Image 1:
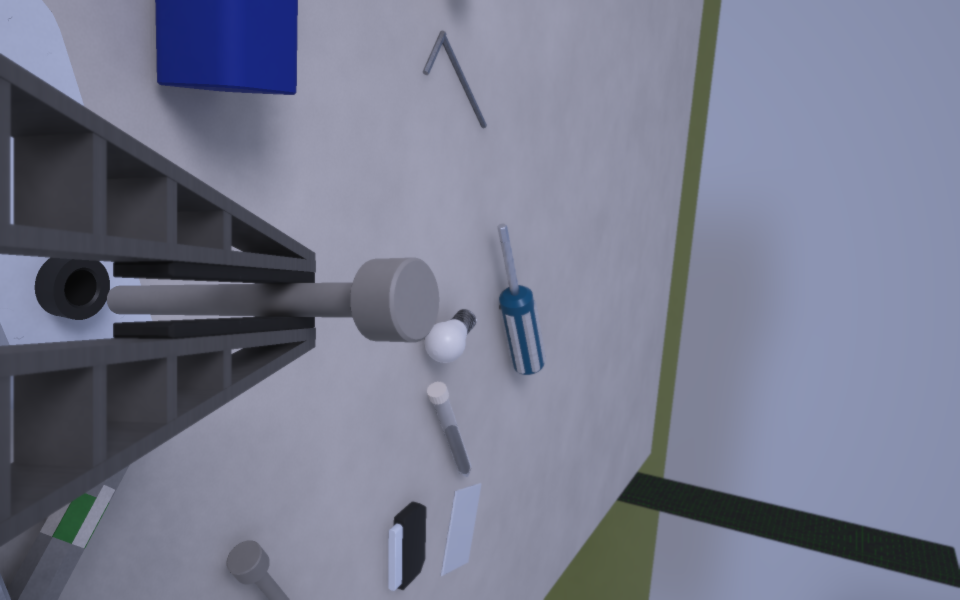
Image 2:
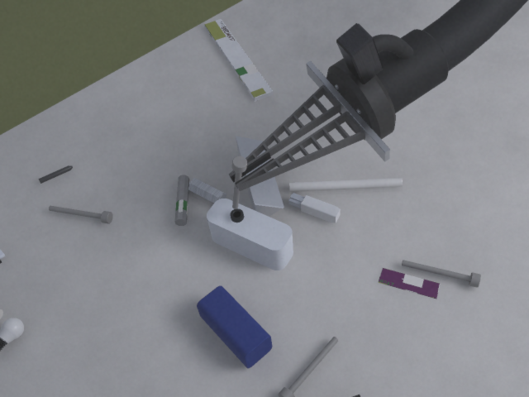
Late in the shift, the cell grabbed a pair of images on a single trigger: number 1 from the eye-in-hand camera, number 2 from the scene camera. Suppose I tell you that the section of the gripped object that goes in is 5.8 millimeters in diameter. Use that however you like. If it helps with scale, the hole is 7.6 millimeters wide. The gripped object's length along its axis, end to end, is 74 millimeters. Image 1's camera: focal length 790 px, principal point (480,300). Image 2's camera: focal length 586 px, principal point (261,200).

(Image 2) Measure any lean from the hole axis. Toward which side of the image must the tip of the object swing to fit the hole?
Right

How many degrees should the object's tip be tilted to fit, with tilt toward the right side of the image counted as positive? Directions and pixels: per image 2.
9°

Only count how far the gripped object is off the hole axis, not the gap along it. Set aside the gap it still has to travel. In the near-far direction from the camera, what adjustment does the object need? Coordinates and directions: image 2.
Move it nearer the camera.

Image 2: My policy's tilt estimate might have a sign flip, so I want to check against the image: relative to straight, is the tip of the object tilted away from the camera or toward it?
The tip is tilted away from the camera.

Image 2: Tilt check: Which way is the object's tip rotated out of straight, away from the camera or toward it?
The tip is rotated 5° away from the camera.
